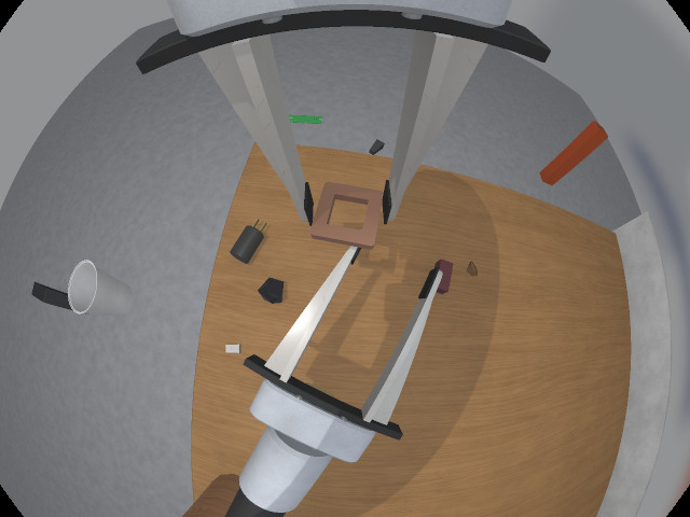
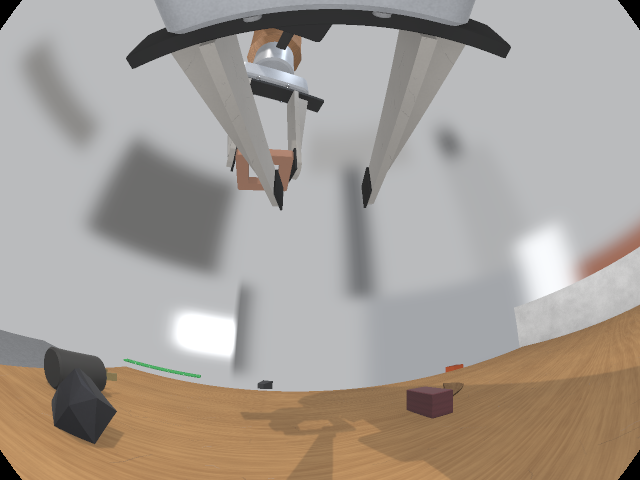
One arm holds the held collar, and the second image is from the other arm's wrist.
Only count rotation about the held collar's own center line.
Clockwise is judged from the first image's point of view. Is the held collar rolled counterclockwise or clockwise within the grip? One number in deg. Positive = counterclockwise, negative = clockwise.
-13.2
